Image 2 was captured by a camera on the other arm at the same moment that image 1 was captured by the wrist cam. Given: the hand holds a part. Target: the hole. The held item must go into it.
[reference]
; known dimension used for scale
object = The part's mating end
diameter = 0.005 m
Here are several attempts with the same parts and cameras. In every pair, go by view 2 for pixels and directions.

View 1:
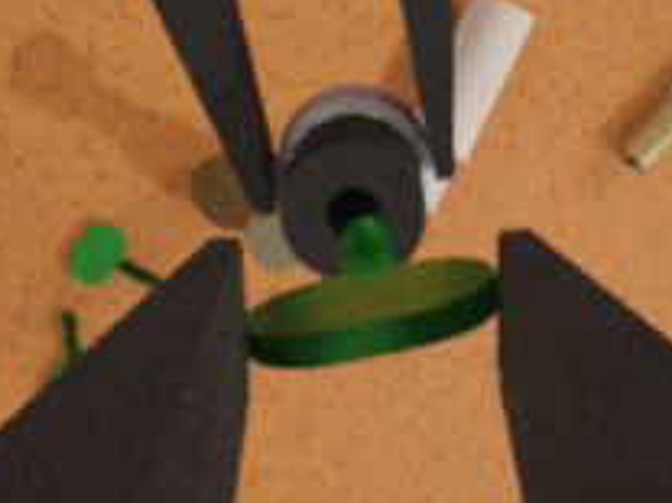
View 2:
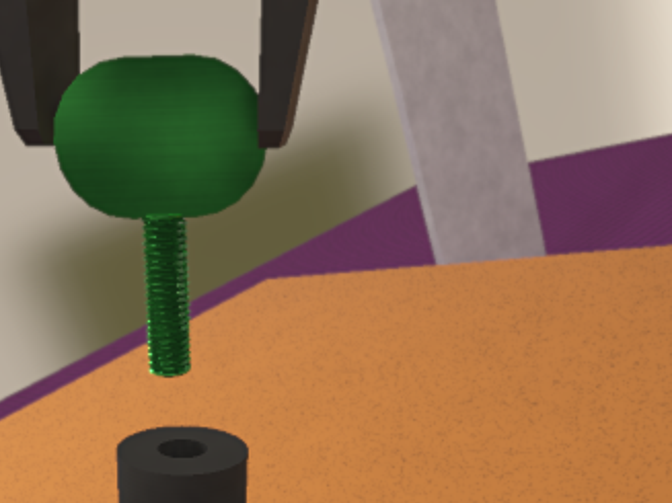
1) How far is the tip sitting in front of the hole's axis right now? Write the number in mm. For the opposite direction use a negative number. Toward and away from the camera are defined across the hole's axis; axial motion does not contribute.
+0.3
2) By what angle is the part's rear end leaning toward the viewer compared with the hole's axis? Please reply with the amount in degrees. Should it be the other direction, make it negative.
+5
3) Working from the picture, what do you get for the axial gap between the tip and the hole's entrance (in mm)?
9.9 mm

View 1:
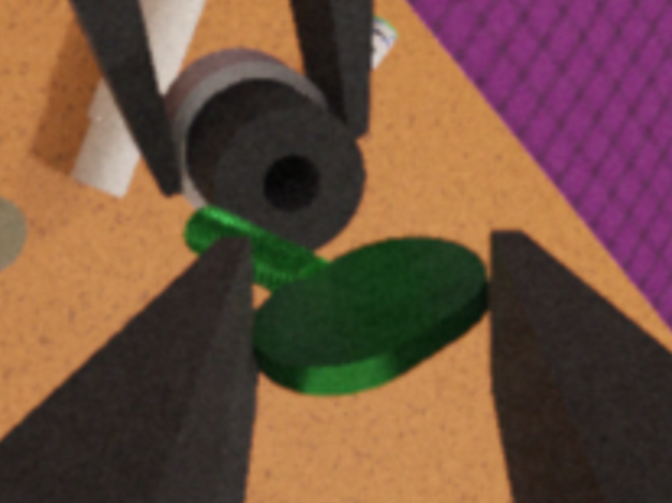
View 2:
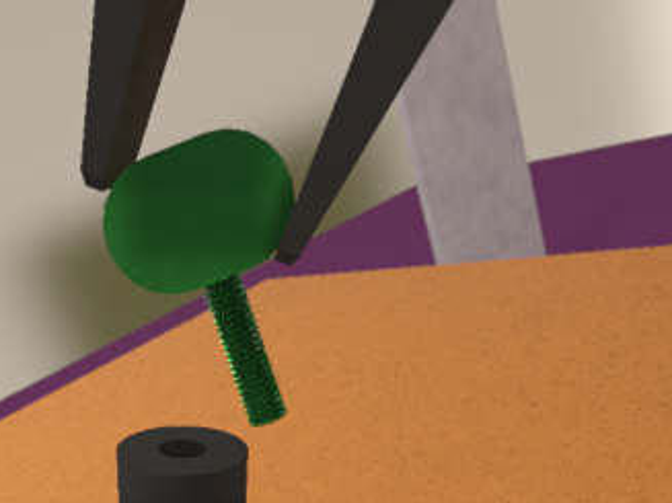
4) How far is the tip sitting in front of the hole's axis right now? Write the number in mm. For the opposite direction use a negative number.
-0.9
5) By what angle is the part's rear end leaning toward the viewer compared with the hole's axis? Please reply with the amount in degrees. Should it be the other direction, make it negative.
-4
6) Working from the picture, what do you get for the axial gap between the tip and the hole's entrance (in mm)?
3.7 mm

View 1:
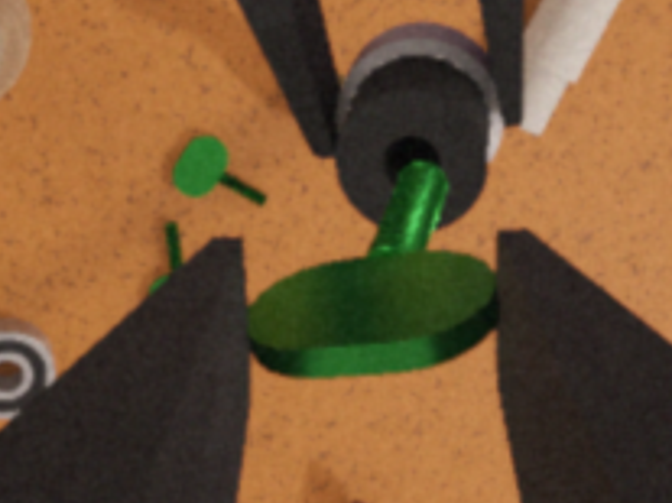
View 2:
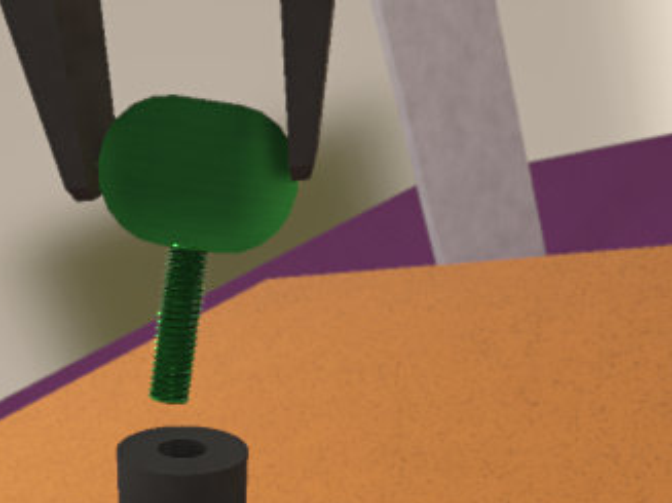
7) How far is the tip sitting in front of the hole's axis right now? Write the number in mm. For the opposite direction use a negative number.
-0.2
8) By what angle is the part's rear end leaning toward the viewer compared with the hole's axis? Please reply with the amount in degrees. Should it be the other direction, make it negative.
-3
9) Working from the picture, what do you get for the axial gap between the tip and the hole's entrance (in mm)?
6.2 mm

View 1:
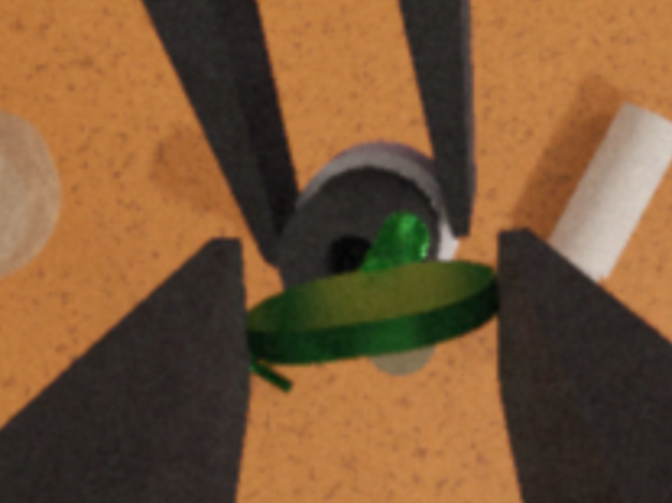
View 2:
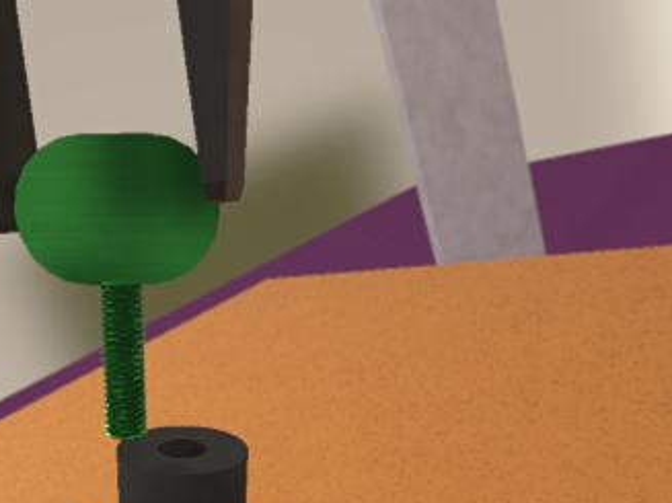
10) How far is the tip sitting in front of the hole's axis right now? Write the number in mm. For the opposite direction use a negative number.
+2.4
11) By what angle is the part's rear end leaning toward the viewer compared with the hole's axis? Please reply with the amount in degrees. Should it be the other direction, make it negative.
-2
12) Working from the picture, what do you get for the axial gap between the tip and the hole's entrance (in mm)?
2.9 mm
